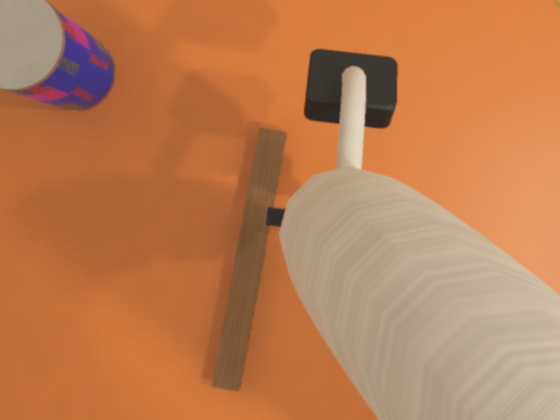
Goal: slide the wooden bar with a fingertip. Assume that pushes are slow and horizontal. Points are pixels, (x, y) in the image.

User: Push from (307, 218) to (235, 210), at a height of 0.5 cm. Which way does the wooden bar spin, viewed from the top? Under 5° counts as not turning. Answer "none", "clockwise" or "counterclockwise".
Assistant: counterclockwise
